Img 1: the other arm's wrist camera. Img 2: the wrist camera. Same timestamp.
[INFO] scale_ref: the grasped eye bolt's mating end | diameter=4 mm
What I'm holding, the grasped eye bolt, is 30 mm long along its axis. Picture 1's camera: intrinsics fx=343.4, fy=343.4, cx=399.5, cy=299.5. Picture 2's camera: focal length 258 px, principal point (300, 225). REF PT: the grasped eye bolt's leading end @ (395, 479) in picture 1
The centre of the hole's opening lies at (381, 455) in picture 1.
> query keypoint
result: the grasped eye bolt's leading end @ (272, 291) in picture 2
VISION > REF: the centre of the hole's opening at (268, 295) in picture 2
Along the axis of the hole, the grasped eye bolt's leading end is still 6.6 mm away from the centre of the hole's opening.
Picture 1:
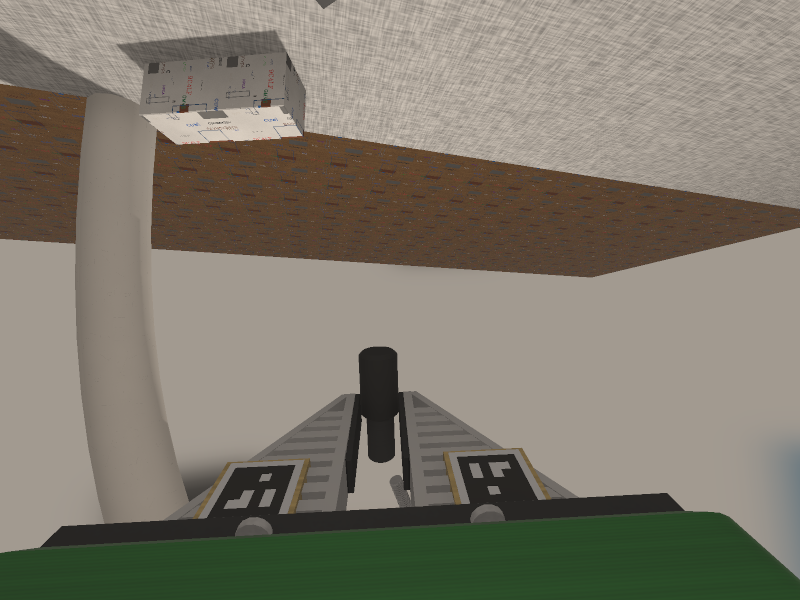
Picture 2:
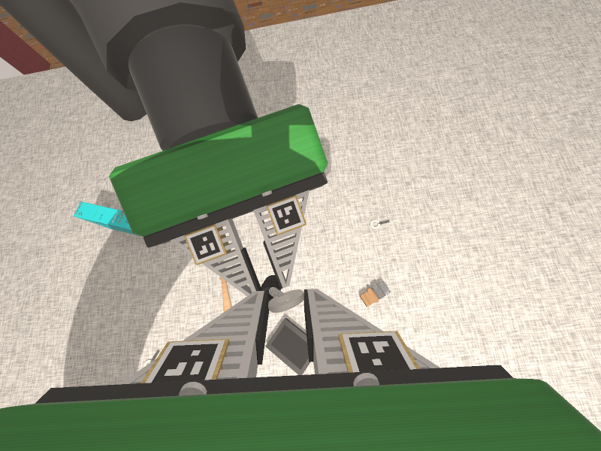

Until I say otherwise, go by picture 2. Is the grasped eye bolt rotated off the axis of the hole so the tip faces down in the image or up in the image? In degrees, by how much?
down, 1.6°
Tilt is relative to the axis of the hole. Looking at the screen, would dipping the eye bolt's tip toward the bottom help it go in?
No
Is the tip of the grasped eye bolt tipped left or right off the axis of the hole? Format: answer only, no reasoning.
left
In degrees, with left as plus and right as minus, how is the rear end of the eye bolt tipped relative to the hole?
-18.1°
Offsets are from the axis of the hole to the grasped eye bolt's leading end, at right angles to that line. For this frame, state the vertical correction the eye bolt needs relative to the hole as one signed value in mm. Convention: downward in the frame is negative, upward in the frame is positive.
-3.6 mm
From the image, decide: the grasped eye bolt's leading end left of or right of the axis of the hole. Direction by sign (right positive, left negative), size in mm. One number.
+2.8
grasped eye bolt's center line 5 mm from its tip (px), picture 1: (400, 492)
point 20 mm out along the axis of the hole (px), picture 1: (384, 514)
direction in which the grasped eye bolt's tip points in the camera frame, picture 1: [-0.32, -0.92, -0.23]
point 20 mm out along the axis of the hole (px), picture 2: (263, 306)
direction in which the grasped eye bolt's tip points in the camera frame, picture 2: [-0.34, 0.07, 0.94]
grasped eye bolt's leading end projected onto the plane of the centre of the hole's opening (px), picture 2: (273, 288)
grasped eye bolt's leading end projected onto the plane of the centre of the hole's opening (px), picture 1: (394, 459)
